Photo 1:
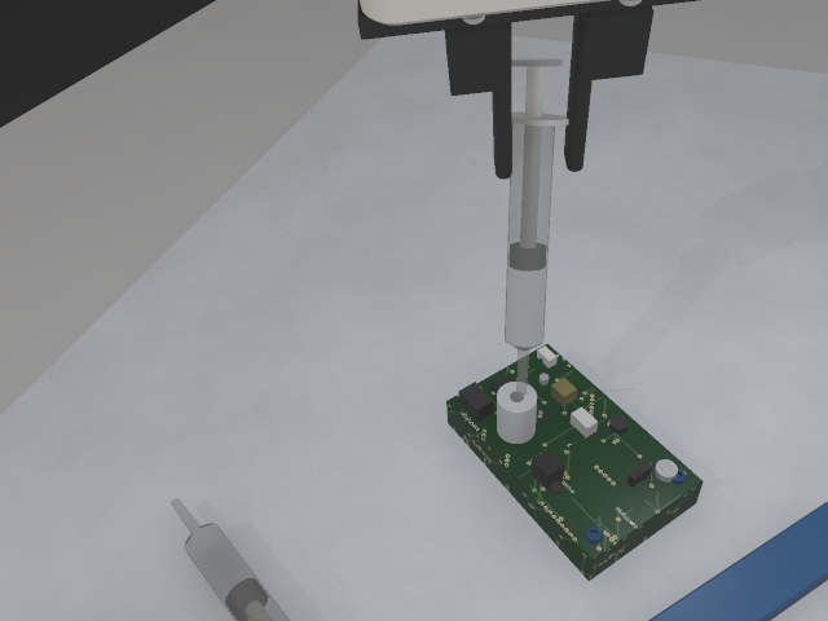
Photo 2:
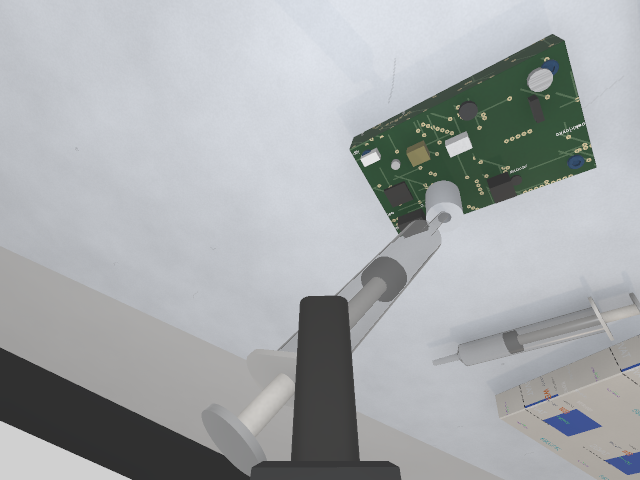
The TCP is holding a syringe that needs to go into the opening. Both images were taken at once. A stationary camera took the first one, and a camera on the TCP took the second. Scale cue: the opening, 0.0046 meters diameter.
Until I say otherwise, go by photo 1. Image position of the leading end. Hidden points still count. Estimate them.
[521, 393]
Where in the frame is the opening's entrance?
[516, 396]
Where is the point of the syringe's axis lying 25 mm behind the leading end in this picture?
[524, 320]
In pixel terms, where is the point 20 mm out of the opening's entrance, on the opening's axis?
[517, 354]
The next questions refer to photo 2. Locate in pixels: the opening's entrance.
[444, 217]
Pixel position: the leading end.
[443, 214]
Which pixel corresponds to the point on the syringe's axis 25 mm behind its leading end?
[414, 245]
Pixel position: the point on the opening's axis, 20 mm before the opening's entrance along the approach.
[448, 251]
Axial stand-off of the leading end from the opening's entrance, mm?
0.8 mm
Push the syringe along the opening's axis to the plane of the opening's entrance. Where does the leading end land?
[443, 213]
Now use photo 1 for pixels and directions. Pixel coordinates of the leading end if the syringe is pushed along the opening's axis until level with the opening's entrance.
[521, 394]
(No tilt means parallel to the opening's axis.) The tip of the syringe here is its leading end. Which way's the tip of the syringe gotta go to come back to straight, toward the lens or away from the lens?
Away
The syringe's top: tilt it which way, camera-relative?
Toward the camera.
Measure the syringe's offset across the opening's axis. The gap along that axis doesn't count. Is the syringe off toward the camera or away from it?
away
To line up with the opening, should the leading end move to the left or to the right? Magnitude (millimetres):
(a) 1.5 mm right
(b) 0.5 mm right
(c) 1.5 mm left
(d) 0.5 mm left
c
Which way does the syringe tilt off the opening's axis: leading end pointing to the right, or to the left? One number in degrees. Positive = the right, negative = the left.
-0.7
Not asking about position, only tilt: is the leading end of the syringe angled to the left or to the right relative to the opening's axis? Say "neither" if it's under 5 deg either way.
neither
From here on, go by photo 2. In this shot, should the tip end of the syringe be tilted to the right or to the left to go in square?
It should be tilted to the left.
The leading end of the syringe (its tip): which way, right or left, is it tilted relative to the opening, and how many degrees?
Right, 22.0°
